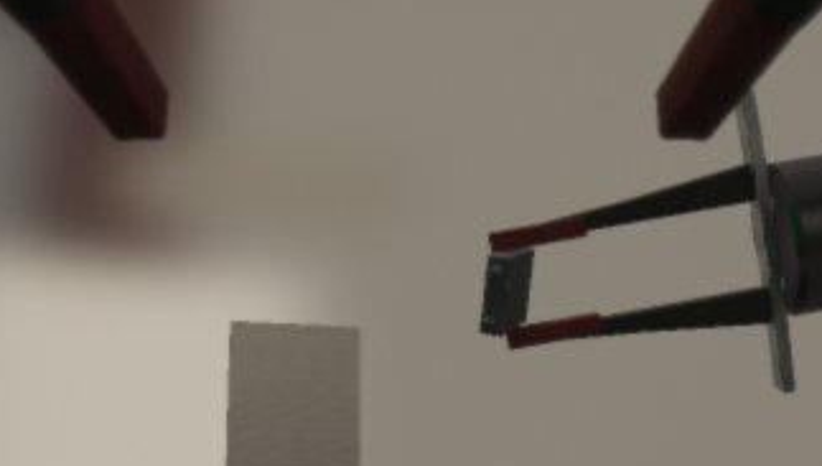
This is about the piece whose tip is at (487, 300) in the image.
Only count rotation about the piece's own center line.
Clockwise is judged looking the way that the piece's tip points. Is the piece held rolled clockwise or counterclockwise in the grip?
Counterclockwise
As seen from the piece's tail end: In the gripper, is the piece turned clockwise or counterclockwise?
Counterclockwise
